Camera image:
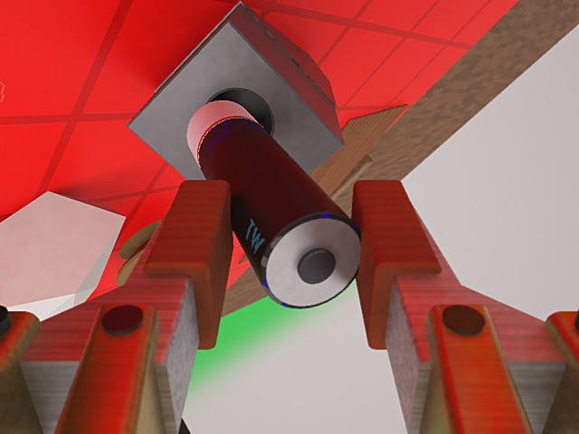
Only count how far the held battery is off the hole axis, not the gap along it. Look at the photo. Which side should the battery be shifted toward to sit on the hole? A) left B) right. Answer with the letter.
B
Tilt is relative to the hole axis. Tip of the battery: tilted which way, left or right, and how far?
19° to the left
